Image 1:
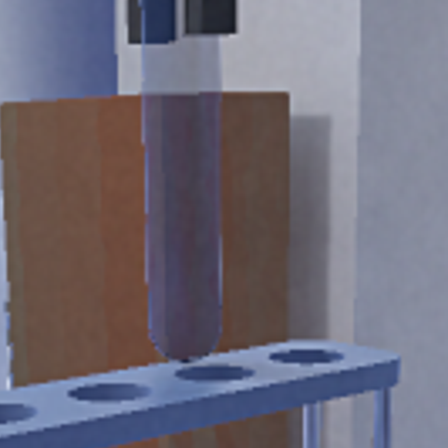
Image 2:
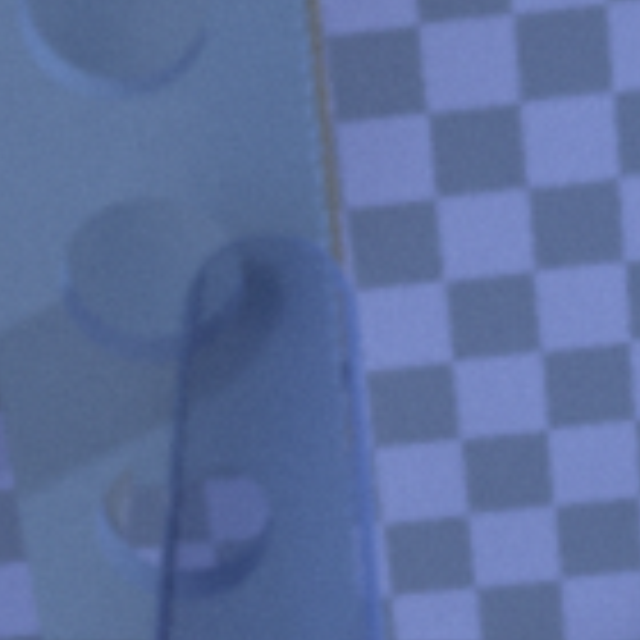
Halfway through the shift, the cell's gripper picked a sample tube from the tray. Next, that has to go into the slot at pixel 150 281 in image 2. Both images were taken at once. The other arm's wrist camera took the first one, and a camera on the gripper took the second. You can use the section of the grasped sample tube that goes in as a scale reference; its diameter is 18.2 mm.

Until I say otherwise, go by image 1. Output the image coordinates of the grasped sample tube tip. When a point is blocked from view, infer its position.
[185, 361]
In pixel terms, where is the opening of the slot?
[214, 373]
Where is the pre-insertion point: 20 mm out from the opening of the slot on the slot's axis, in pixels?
[213, 289]
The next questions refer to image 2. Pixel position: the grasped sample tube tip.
[270, 284]
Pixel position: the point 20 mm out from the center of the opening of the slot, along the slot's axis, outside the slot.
[140, 364]
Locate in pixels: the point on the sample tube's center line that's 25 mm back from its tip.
[270, 391]
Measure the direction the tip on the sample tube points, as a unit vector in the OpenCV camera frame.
[0.00, -0.39, 0.92]
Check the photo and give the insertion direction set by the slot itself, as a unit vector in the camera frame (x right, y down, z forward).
[0.00, -0.39, 0.92]
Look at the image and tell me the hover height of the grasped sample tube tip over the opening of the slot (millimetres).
1
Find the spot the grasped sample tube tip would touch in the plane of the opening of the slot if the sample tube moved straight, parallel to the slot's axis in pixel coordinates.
[270, 280]
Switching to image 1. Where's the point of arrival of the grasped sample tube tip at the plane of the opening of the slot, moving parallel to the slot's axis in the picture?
[185, 365]
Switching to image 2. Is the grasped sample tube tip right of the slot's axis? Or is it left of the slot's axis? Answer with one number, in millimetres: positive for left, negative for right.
-13
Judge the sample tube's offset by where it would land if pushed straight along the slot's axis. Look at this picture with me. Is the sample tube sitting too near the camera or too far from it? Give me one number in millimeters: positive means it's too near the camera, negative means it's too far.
+1 mm
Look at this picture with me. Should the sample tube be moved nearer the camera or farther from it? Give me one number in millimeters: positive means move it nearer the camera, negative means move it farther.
-1 mm
